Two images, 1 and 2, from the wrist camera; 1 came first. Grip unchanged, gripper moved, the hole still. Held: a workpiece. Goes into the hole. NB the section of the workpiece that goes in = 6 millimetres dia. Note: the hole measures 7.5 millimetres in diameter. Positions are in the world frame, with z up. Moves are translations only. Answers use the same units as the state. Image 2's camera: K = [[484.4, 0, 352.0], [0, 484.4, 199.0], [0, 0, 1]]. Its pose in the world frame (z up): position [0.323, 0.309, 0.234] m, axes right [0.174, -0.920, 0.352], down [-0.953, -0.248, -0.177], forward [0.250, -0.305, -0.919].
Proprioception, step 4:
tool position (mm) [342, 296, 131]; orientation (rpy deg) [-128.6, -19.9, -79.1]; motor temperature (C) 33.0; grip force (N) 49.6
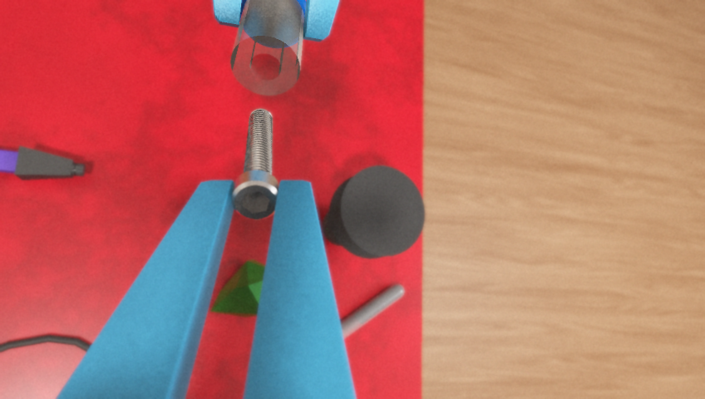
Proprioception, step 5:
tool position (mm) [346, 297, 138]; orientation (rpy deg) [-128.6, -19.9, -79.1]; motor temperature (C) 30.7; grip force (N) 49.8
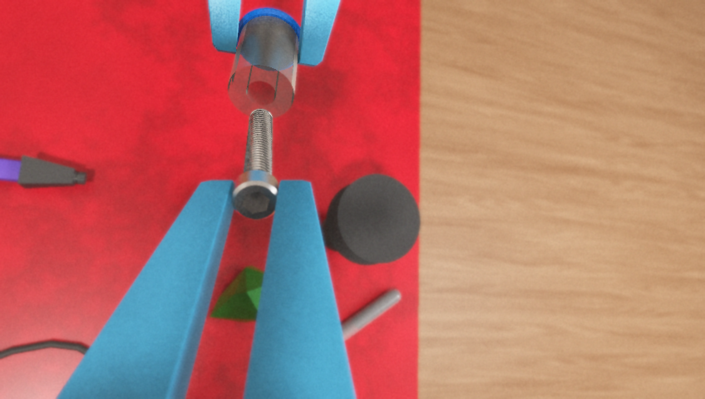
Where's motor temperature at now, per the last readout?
30.7 C
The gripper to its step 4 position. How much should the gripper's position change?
[-4, -1, -7]
